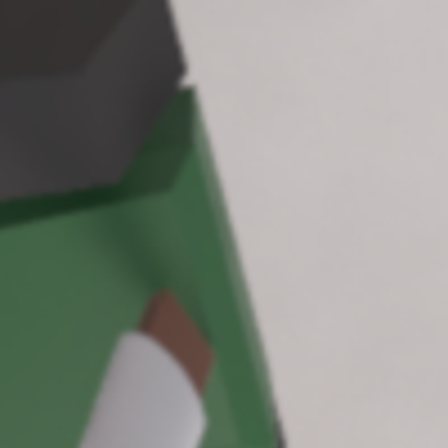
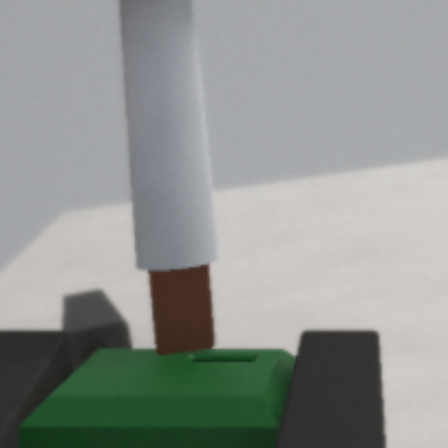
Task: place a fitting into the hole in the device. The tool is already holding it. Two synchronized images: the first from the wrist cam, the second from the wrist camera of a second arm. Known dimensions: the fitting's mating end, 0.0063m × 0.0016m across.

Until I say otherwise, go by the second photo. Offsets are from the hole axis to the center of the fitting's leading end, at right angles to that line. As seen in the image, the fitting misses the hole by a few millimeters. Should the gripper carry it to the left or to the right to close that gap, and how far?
To the right, 3.7 mm

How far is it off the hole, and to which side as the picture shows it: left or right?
3.7 mm to the left

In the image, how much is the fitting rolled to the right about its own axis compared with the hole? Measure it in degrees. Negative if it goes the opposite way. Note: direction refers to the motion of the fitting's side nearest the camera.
19

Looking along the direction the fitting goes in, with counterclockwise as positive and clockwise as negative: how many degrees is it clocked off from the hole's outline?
19°

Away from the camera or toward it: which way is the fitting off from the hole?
away

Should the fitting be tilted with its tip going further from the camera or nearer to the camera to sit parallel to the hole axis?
nearer

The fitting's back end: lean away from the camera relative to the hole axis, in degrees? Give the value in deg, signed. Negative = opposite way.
-8

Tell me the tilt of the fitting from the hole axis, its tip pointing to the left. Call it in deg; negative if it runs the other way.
-3

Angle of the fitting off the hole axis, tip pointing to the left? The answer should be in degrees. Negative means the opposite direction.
-3

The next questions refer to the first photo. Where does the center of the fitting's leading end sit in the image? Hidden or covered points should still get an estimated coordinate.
(182,326)

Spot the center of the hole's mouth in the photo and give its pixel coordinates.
(169,382)

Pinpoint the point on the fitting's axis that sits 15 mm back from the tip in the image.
(148,420)

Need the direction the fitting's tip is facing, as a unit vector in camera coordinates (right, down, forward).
[-0.01, -0.38, 0.92]

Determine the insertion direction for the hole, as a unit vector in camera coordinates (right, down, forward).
[-0.15, -0.37, 0.92]

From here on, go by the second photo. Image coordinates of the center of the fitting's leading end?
(185,349)

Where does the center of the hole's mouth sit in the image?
(221,358)

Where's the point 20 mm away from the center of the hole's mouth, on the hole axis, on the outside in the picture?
(216,171)

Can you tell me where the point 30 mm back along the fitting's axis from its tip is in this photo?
(162,73)

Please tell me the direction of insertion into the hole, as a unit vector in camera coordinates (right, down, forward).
[0.00, 0.99, 0.15]

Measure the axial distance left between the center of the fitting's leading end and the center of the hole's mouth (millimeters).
0.4 mm

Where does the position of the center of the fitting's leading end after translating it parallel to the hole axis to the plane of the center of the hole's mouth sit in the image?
(185,352)

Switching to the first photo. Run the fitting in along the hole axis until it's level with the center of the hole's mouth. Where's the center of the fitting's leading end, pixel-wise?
(182,323)

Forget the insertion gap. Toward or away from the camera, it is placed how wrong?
Too much toward the camera

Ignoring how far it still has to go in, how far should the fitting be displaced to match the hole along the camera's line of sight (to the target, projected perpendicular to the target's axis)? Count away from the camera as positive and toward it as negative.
+4.6 mm

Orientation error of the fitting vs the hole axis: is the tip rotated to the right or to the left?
right
